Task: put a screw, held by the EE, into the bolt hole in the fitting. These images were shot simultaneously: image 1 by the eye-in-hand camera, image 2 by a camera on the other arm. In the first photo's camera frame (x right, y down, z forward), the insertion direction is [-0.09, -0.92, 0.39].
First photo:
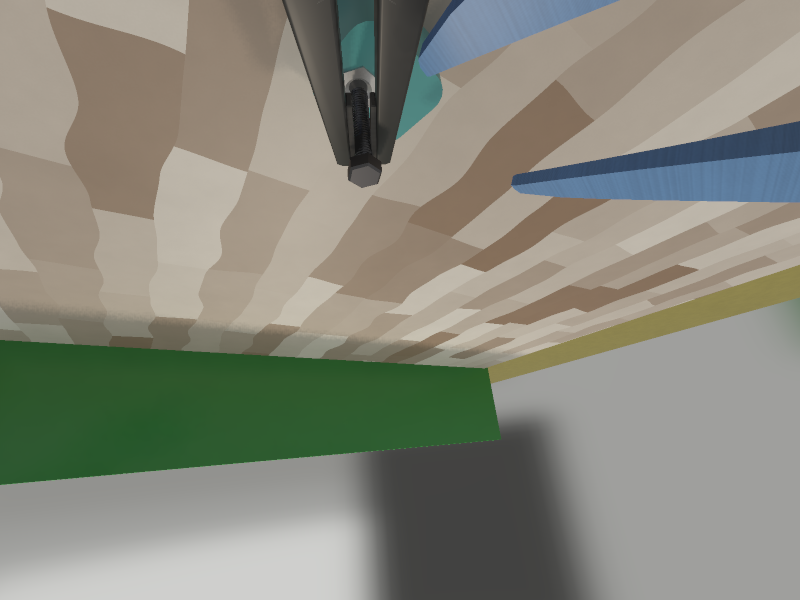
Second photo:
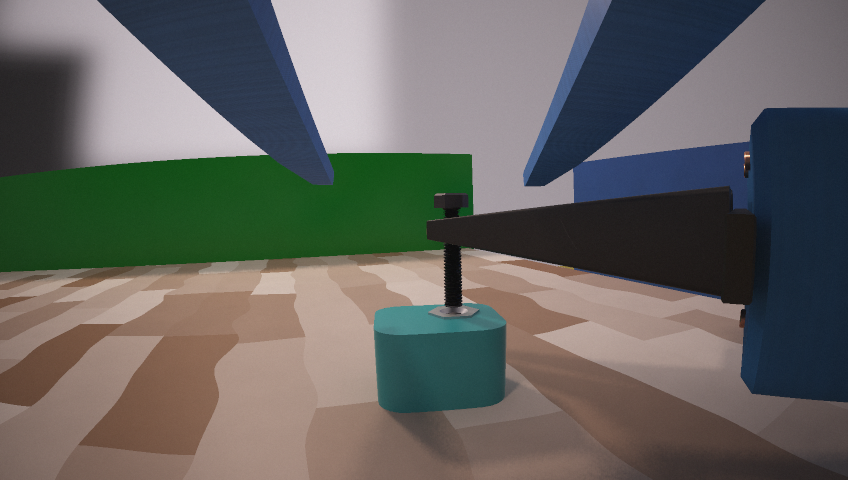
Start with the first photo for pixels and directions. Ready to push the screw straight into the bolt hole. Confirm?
Yes. It's lined up and straight, so guide it straight in.

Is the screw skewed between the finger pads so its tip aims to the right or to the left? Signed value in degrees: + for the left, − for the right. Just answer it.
0.0
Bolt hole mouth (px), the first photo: (358, 90)
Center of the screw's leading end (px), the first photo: (359, 94)
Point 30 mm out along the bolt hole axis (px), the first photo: (362, 140)
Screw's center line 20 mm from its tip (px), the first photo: (361, 127)
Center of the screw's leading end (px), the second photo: (453, 305)
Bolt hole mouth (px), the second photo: (453, 310)
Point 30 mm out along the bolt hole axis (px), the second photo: (452, 240)
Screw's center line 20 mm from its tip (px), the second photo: (452, 259)
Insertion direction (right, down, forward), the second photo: [0.03, 1.00, 0.08]
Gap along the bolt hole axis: 2.3 mm
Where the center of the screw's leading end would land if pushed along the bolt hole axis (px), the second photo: (453, 310)
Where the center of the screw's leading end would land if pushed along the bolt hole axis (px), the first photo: (358, 91)
